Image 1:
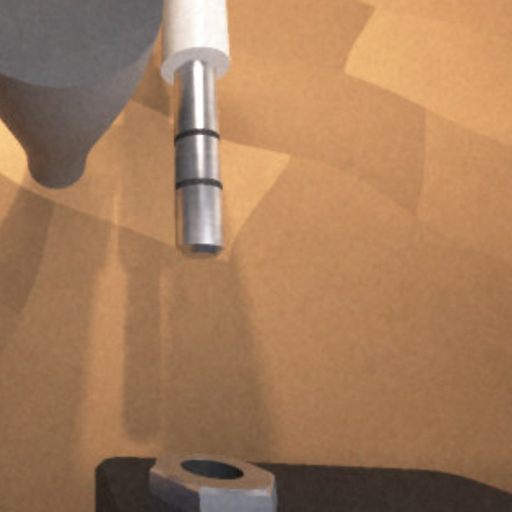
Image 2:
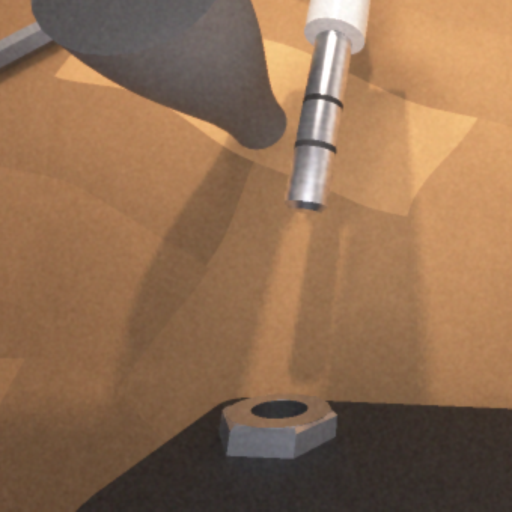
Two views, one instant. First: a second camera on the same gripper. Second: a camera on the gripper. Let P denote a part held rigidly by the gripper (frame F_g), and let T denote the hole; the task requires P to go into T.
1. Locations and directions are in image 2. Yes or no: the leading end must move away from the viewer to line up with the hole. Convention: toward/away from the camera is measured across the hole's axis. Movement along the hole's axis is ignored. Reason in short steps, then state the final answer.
Image 2: leading end at [304, 211], hole at [280, 409]
Image 1: leading end at [200, 255], hole at [211, 469]
Let g be the gap along the axis, d the offset away from image 2's camera, and s the offset to the right in image 2
s ≈ 0.2 mm
In image 2 it looks 23.4 mm out along the axis: 0.96 g + 0.28 d = 23.4
In image 1 it looks 0.8 mm across the axis (right is positive): -0.55 d + 0.84 s = 0.8
Solving: g = 24.7 mm, d = -1.1 mm
Final answer: yes
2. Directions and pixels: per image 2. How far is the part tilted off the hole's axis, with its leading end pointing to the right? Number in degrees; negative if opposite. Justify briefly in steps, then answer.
Leading end at [304, 211]
30 mm back along its center line: [334, 38]
If it were straight, that would be at [325, 37]
The difference has a component of 9.7 px to the right
At about 5.94 px/mm, that's 9.7 / 5.94 = 1.6 mm
Its back end leans asin(1.6 / 30) = 3° that way, so its leading end points to the left
Final answer: -3
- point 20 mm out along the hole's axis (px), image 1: [196, 291]
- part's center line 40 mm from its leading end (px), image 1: [192, 18]
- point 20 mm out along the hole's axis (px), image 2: [299, 244]
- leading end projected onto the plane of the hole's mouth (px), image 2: [281, 411]
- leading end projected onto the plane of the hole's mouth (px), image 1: [218, 472]
